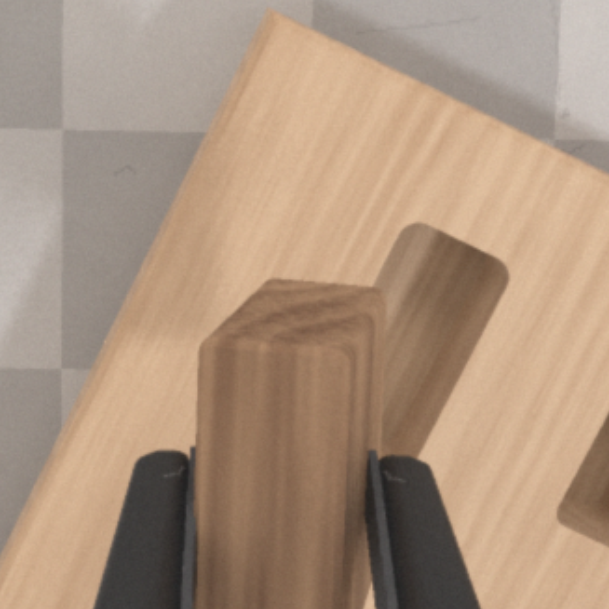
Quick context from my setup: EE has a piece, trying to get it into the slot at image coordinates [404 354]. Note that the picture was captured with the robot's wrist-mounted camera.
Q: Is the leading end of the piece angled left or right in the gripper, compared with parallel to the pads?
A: Right
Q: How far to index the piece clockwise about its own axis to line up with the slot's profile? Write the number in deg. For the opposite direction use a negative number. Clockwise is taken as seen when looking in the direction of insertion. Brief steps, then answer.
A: Across its leading end, its midline runs from (264, 421) to (375, 434)
Matched to the slot, that would run from (269, 399) to (369, 456)
So it's rolled about 24° counterclockwise
So: 24
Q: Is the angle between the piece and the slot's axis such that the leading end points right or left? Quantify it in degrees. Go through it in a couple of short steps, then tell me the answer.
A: Leading end at (319, 427)
20 mm back along its center line: (284, 490)
If it were straight, that would be at (332, 498)
The difference has a component of 43.3 px left
At about 9.43 px/mm, that's 43.3 / 9.43 = 4.6 mm
Its rear end leans asin(4.6 / 20) = 13° that way, so its leading end points right
So: 13° right
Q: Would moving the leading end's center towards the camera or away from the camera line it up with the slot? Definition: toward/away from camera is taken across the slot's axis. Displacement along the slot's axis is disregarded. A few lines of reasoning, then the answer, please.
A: Leading end at (319, 427), slot at (404, 354)
Gap along the axis ≈ 39.3 mm
Pushed straight in, it lands at (301, 332)
Its miss has a component of 51.9 px towards the camera
Scale that way ≈ 6.28 px/mm
Offset = 51.9 / 6.28 = 8.3 mm
So: Away
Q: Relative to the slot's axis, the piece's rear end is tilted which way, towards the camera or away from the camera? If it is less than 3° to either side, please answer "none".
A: Towards
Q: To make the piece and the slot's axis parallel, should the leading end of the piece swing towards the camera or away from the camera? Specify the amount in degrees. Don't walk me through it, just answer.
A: 6° towards
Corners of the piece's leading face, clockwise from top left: (268, 282), (381, 292), (370, 572), (259, 557)
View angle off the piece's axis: 22°
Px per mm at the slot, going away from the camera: 6.3
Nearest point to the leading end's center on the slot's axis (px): (448, 455)
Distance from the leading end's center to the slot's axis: 16.3 mm
